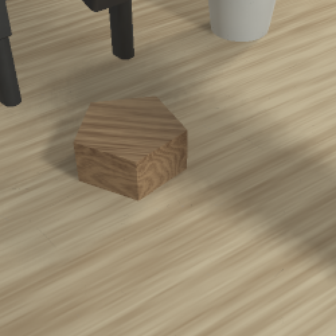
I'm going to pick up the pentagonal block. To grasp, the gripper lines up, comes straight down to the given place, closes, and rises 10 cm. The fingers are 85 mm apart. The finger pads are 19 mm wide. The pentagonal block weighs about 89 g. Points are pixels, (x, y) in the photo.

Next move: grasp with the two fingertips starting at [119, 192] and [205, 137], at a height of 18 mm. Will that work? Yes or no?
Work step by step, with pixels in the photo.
Way in: clear.
The fingers overlap it by 17 mm from their tips.
Width at the pads: 47 mm
Once gripped, the pads press on it about 25° from head-on.
Weight: about 89 g
Center of mass: [130, 144], 32 mm horizontally from the middle of where it's gripped
The pads can hold that.
Answer: Yes
